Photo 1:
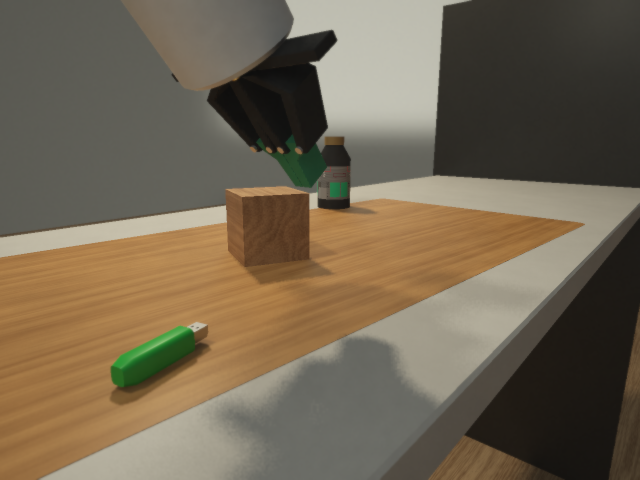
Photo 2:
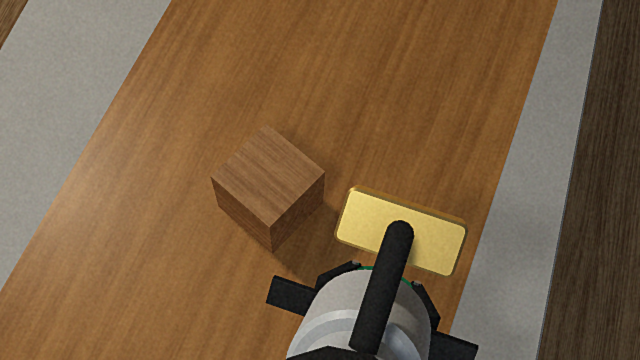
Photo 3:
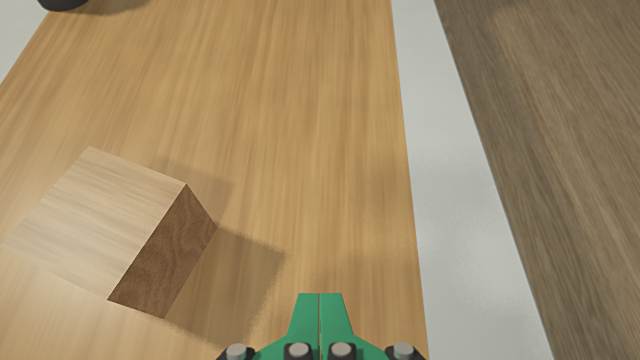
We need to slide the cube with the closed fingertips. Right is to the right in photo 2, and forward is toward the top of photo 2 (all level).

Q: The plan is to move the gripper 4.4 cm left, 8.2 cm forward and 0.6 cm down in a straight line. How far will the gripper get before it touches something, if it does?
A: All the way
